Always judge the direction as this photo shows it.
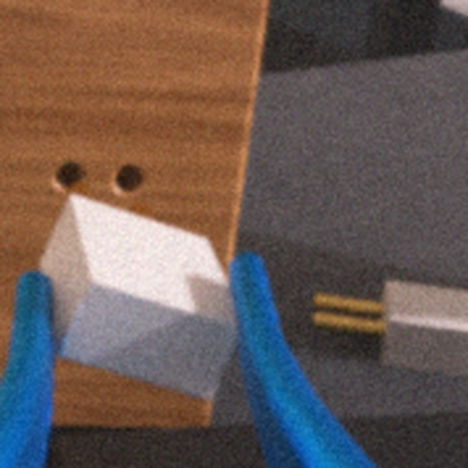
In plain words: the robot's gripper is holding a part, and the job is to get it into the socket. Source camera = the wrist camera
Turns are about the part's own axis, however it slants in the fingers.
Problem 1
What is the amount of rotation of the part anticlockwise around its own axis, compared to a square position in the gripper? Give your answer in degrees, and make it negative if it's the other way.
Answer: -27
